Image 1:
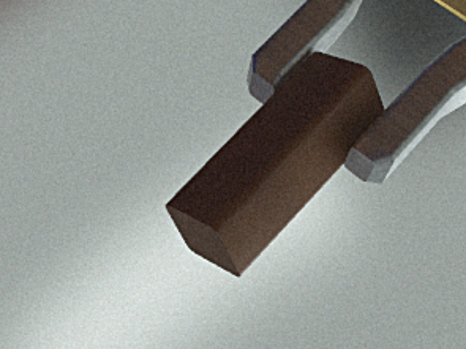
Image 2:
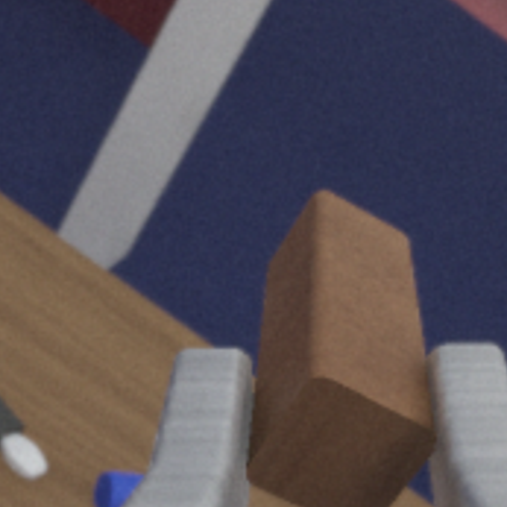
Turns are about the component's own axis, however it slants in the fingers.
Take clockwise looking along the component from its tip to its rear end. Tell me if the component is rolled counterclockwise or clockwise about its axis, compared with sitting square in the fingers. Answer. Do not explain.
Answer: counterclockwise

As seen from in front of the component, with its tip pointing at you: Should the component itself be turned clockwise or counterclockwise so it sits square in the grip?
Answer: clockwise

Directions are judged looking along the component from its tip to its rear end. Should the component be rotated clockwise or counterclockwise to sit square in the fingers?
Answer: clockwise
